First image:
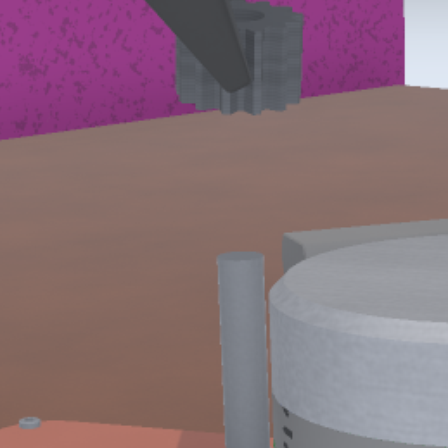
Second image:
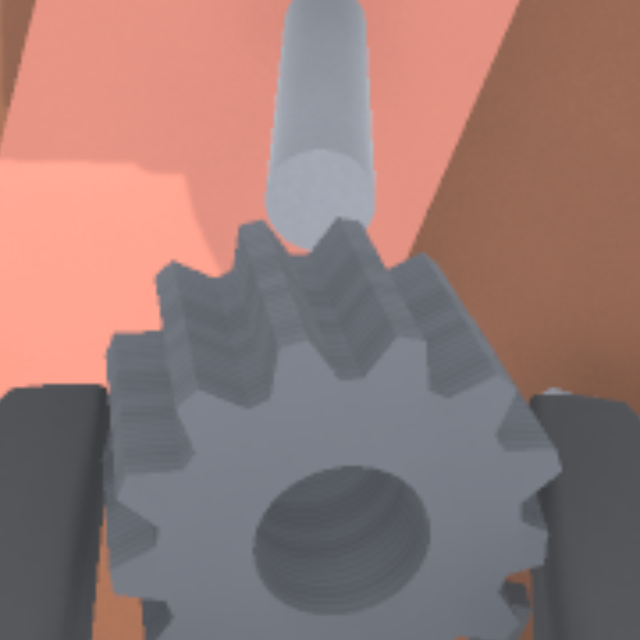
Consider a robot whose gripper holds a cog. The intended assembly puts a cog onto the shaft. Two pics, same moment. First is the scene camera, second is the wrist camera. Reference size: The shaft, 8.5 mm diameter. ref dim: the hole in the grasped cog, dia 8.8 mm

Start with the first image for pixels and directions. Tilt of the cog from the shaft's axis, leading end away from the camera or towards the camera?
away
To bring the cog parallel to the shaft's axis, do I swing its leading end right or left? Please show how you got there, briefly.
Leading end at [238, 95]
10 mm back along its center line: [239, 41]
If it were straight, that would be at [236, 40]
The difference has a component of 2.9 px right
At about 5.6 px/mm, that's 2.9 / 5.6 = 0.5 mm
Its tail end leans asin(0.5 / 10) = 3° that way, so its leading end points left
Answer: right
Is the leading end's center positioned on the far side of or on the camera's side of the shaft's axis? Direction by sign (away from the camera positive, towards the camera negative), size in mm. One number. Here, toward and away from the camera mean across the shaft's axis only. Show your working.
The first image: leading end at [238, 95], shaft at [240, 255]
The second image: leading end at [295, 397], shaft at [320, 201]
Let g be the gap along the axis, d the offset away from the first image's camera, and s the offset to the right in the first image
s ≈ 0.9 mm
In the first image it looks 28.9 mm out along the axis: 0.98 g + 0.2 d = 28.9
In the second image it looks -1.2 mm across the axis (right is positive): -1.0 d - 0.07 s = -1.2
Solving: g = 29.3 mm, d = 1.1 mm
Answer: 1.1
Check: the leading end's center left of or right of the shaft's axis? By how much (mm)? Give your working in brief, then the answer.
Leading end at [238, 95], shaft at [240, 255]
Gap along the axis ≈ 29.3 mm
Pushed straight on, it lands at [244, 254]
Its miss has a component of 4.7 px right
Scale that way ≈ 5.42 px/mm
Offset = 4.7 / 5.42 = 0.9 mm
Answer: right, 0.9 mm
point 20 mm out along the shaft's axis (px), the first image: [236, 148]
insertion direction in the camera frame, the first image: [0.02, 0.96, 0.28]
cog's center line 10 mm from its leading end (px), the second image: [325, 489]
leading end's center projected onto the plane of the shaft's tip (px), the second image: [305, 191]
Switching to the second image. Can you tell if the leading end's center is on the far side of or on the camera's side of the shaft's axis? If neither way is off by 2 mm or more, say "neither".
neither
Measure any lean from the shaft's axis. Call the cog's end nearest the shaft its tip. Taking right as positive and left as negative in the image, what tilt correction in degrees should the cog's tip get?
10°
